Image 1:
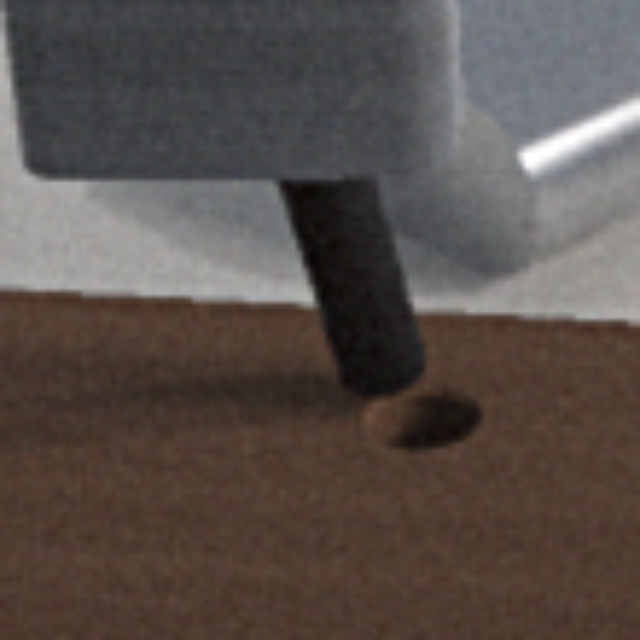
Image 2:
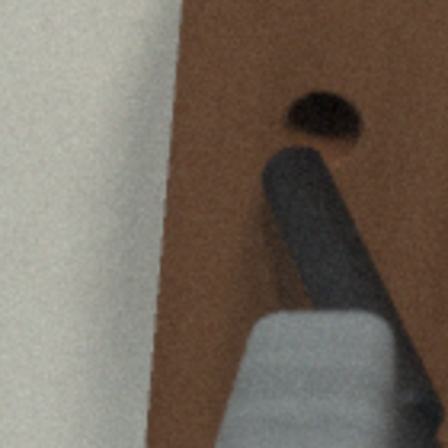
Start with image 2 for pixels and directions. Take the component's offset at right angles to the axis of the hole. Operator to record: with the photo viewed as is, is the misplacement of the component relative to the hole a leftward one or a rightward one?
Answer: Leftward
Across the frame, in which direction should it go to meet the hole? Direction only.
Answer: right
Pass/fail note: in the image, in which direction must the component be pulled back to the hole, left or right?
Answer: Right
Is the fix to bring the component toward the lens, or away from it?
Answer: Toward the lens, 2.5 mm.
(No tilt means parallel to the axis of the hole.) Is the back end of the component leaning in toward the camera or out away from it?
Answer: away
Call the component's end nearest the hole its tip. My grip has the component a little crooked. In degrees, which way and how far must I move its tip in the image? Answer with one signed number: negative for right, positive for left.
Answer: -21.6°
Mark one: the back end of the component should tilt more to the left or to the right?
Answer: left
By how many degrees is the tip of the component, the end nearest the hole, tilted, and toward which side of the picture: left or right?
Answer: 21.6° to the left
